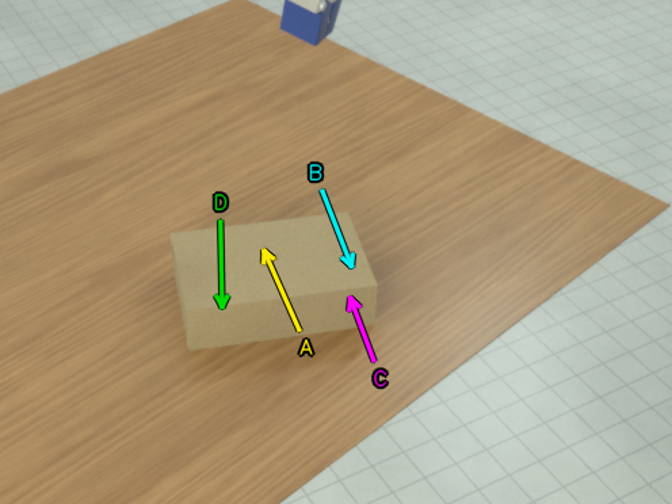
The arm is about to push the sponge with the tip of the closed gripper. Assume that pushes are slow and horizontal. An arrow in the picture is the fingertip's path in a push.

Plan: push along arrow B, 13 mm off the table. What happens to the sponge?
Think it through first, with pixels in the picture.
The push goes from [322, 190] to [351, 266].
In the picture, it goes mostly down.
The center of mass is at [271, 278].
The push's line passes right of the center of mass.
Pushing down, right of the center of mass, turns it clockwise.
Answer: It slides, and turns clockwise by about 35° (seen from above).
